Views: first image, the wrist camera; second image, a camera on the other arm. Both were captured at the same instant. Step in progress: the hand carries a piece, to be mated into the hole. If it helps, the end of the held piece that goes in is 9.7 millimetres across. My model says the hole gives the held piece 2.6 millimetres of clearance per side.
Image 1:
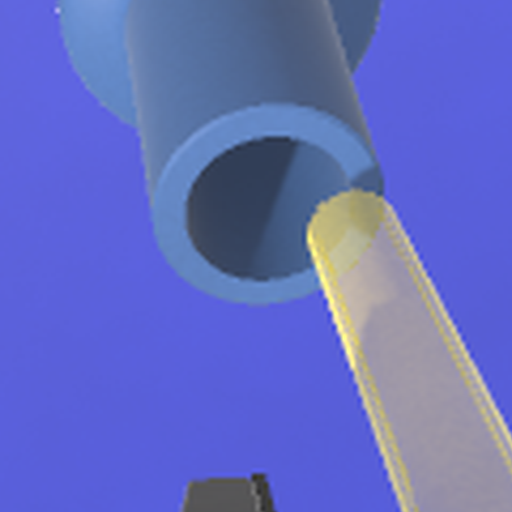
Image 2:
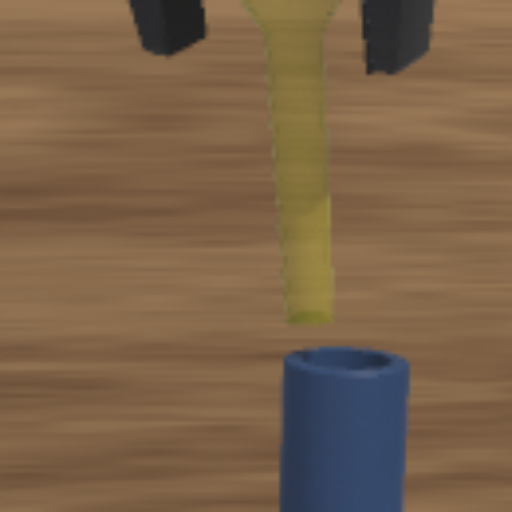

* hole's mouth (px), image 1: (269, 210)
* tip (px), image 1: (351, 230)
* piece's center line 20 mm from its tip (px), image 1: (407, 359)
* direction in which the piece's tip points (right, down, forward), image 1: [-0.13, -0.61, 0.78]
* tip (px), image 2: (309, 320)
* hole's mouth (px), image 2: (346, 359)
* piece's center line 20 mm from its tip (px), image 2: (303, 198)
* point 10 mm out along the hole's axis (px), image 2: (348, 298)
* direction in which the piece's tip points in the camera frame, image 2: [0.06, 0.93, 0.36]
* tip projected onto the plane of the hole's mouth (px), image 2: (308, 356)
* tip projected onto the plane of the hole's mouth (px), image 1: (341, 193)
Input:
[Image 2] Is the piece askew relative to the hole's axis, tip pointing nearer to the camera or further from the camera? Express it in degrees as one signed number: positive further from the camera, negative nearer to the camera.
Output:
+2
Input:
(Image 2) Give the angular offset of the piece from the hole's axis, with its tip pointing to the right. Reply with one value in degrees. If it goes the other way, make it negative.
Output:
+4
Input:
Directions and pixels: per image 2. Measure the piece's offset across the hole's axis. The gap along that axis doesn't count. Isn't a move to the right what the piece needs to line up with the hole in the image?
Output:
Yes
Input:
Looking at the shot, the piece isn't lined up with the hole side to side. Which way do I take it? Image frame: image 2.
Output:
Right
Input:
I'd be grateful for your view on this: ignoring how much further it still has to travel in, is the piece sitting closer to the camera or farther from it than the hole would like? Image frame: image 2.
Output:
farther
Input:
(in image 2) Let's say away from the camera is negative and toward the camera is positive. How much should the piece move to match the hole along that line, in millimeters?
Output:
+1.6 mm
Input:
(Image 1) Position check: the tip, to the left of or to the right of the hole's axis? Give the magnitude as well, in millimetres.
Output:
right, 6.4 mm
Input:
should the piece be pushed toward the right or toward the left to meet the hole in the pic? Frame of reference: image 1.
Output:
toward the left
